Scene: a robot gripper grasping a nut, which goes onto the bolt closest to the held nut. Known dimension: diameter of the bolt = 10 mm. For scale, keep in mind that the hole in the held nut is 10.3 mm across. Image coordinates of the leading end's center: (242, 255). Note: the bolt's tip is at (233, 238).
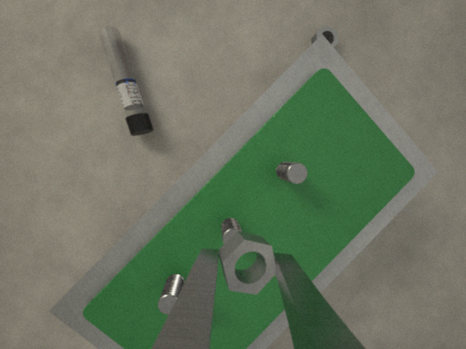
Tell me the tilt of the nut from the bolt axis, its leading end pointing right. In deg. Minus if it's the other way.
-8
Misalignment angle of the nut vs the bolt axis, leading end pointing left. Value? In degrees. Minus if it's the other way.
8
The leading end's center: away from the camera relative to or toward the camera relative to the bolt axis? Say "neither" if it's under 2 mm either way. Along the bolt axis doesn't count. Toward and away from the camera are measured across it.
toward
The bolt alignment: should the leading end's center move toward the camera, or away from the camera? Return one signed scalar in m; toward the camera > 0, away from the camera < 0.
-0.0032
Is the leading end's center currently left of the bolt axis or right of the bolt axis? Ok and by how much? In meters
0.0019 m right
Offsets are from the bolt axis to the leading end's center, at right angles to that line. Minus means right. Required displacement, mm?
1.9 mm
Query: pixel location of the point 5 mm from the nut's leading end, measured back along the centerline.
(247, 262)
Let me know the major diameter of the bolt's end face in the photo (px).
21
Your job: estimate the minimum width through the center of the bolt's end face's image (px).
20
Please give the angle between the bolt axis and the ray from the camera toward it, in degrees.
22
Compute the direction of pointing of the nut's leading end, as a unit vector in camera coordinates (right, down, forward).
[-0.24, -0.08, 0.97]
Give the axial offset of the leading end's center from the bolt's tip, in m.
0.0243
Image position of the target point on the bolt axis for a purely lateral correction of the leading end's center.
(240, 265)
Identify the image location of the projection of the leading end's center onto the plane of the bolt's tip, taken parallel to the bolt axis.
(235, 231)
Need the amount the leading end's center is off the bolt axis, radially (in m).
0.0037
